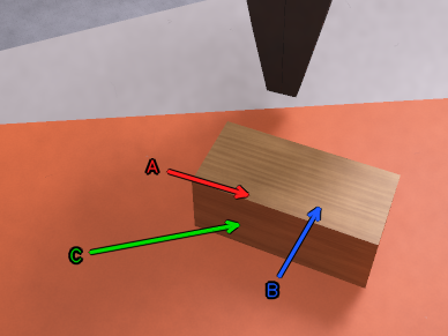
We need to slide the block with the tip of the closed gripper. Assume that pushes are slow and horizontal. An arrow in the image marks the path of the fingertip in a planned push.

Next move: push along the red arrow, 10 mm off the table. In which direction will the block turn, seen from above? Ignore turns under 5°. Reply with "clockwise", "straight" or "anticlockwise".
straight

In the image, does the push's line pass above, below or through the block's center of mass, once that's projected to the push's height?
Through it

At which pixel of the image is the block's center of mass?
(293, 201)

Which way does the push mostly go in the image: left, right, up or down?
right

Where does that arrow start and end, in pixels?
From (169, 171) to (246, 194)
